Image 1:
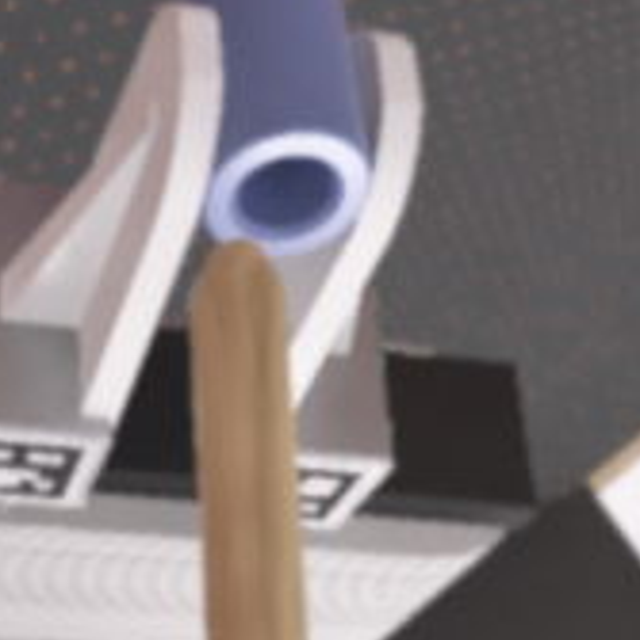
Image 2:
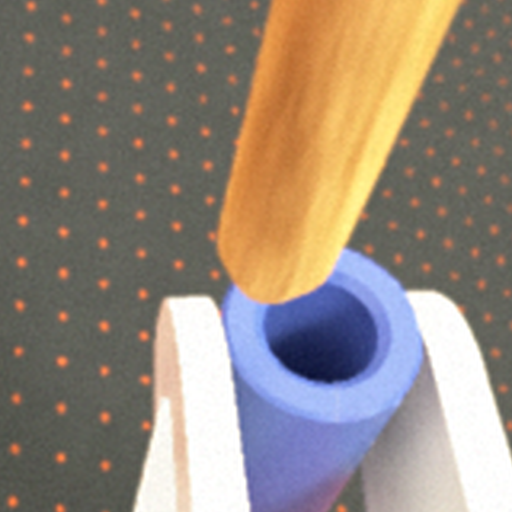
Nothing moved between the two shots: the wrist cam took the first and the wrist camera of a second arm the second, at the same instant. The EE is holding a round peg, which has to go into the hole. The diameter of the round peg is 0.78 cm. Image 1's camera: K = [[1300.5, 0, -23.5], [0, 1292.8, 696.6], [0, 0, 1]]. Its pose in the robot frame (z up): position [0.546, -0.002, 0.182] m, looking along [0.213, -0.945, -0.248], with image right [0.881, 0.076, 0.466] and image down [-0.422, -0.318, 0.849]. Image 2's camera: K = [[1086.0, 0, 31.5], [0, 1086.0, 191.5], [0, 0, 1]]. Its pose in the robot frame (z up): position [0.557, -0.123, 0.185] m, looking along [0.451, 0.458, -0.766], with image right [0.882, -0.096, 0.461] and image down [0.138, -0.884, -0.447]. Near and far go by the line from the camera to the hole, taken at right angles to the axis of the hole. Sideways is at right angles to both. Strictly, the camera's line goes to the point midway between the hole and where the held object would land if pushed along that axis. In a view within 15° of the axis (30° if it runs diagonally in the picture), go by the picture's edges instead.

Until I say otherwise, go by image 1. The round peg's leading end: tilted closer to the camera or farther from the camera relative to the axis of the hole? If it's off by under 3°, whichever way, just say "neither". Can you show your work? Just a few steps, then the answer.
If it were straight, the round peg would be seen about 47° from end-on
It's seen about 51° from end-on
Its tail end leans 51 - 47 = 4° farther from the camera, so its leading end points closer to the camera
So: Closer
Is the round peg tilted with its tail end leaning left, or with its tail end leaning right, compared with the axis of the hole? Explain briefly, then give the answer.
Leading end at (237, 257)
30 mm back along its center line: (252, 565)
If it were straight, that would be at (272, 551)
The difference has a component of 22.3 px left
At about 13.17 px/mm, that's 22.3 / 13.17 = 1.7 mm
Its tail end leans asin(1.7 / 30) = 3° that way, so its leading end points right
So: Left
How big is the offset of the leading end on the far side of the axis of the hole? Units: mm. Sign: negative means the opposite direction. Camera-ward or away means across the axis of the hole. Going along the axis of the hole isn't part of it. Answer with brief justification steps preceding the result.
Image 1: leading end at (237, 257), hole at (286, 199)
Image 2: leading end at (266, 272), hole at (322, 325)
Let g be the gap along the axis, d the offset away from image 1's camera, and s the offset to the right in image 1
s ≈ -4.8 mm
In image 1 it looks 3.7 mm out along the axis: 0.71 g + 0.7 d + 0.02 s = 3.7
In image 2 it looks 1.8 mm out along the axis: 0.5 g - 0.49 d + 0.71 s = 1.8
Solving: g = 7.9 mm, d = -2.6 mm
So: -2.6
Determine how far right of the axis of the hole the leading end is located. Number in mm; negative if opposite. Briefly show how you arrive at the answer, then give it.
Leading end at (237, 257), hole at (286, 199)
Gap along the axis ≈ 7.9 mm
Pushed straight in, it lands at (229, 189)
Its miss has a component of 55.9 px left
Scale that way ≈ 11.56 px/mm
Offset = 55.9 / 11.56 = 4.8 mm
So: -4.8
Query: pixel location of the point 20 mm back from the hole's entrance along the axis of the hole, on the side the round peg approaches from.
(312, 375)
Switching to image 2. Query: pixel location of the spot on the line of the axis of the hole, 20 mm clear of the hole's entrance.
(389, 175)
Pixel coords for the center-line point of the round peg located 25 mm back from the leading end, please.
(340, 61)
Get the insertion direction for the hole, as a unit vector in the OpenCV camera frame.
[0.02, 0.56, 0.83]
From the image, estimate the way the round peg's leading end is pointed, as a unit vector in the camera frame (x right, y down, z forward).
[0.04, 0.49, 0.87]
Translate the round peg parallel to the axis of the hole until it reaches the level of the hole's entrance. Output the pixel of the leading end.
(249, 324)
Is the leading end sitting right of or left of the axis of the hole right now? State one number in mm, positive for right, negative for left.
-5.0
